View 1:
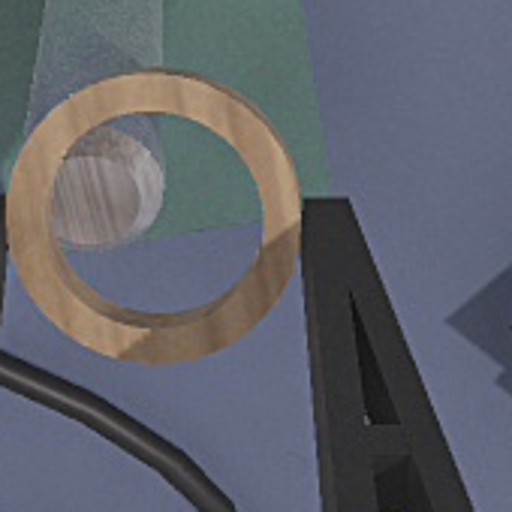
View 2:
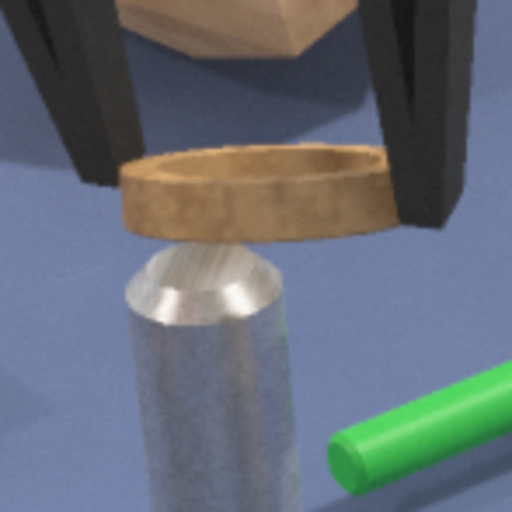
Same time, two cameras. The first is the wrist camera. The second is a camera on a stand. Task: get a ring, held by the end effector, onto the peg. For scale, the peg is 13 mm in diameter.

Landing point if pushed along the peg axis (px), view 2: [276, 265]
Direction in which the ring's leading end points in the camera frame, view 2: [0.03, 0.97, 0.25]
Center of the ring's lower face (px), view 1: [157, 209]
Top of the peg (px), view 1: [89, 201]
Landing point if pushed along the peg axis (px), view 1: [157, 185]
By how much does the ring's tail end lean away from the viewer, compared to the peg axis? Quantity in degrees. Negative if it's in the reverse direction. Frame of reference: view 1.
-18
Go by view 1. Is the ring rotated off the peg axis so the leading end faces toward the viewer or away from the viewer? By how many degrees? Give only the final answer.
Away, 18°
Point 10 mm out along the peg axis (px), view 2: [190, 155]
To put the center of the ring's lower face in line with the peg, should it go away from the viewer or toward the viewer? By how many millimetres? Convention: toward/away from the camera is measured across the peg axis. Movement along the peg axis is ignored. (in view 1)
Away, 1.8 mm
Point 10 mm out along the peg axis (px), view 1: [84, 263]
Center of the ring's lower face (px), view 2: [272, 221]
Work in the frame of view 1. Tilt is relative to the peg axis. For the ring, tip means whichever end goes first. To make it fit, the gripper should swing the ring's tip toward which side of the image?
Left
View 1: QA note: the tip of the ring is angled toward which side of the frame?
Right
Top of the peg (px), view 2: [201, 265]
